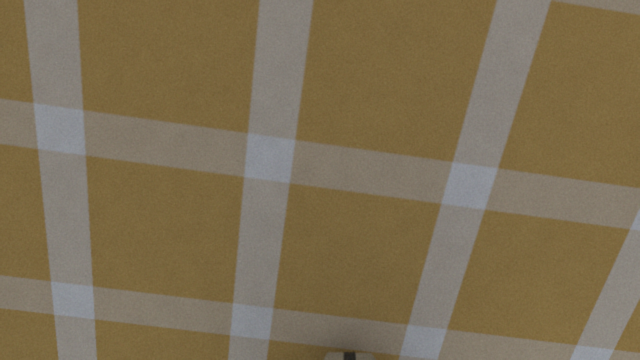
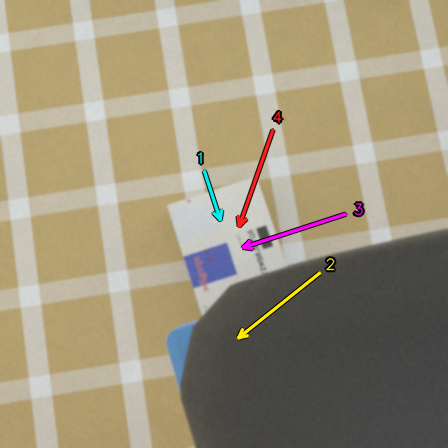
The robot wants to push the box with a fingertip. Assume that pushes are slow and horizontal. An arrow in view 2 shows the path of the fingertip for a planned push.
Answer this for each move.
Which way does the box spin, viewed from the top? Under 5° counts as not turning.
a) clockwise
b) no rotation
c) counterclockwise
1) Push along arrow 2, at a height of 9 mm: a
